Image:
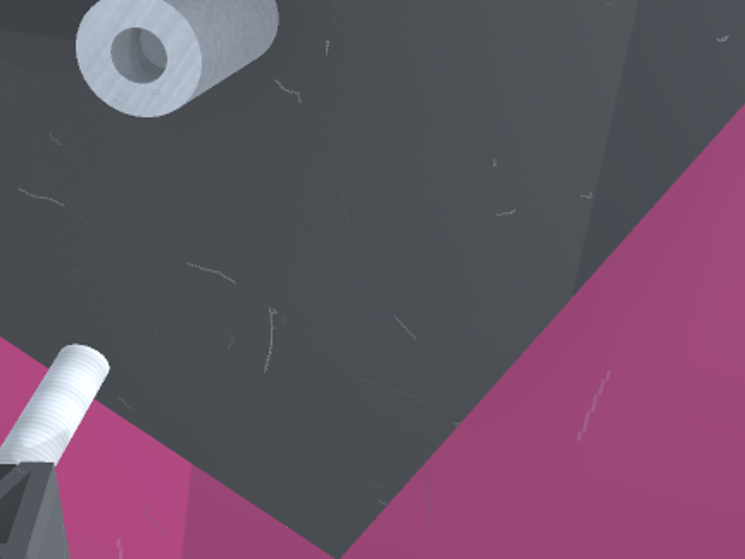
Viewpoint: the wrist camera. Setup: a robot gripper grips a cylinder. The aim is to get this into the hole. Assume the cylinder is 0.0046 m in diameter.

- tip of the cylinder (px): (84, 362)
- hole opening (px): (138, 55)
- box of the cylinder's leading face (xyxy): [59, 344, 109, 379]
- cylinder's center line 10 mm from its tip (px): (35, 444)
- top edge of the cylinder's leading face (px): (76, 344)
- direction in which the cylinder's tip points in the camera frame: [0.07, -0.62, 0.78]
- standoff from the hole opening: 14.7 mm
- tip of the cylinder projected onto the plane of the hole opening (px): (143, 301)
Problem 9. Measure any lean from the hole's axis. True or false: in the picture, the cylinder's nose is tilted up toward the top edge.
True
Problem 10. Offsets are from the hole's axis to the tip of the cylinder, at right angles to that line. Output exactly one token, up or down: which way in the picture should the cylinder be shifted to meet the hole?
up
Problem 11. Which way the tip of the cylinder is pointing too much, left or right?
It points too much to the right.
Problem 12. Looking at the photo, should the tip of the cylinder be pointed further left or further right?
It should be pointed further left.
